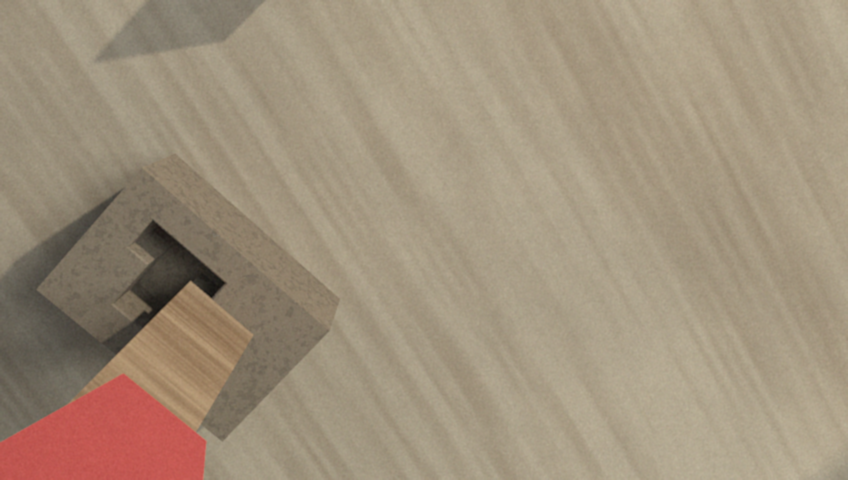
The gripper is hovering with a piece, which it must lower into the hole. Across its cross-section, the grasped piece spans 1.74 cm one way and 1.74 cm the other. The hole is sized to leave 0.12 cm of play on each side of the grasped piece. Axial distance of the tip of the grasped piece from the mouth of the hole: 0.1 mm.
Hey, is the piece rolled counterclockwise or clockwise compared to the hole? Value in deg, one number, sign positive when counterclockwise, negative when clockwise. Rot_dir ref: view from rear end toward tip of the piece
0.0

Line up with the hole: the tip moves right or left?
Left

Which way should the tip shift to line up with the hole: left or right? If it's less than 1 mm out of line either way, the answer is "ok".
Left

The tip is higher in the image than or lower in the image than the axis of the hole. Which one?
Lower

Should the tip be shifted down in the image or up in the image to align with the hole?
Up

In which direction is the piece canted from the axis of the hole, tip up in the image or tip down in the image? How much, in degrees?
0.0°

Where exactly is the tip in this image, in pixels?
(196, 336)

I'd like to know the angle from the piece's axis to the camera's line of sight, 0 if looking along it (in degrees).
25.3°

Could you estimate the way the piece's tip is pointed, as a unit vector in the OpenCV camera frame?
[0.00, -0.23, 0.97]

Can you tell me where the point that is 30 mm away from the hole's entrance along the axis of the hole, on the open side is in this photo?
(104, 334)

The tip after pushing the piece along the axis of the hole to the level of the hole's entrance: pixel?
(196, 336)

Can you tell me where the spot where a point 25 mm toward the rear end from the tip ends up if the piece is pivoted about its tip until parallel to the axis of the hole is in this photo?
(158, 383)
